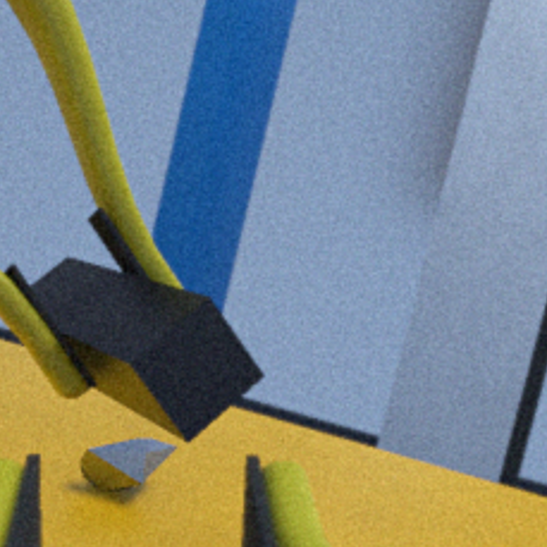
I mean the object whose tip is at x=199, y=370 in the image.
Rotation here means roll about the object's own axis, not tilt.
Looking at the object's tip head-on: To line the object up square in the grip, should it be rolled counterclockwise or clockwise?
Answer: Clockwise
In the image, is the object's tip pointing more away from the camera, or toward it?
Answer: Toward
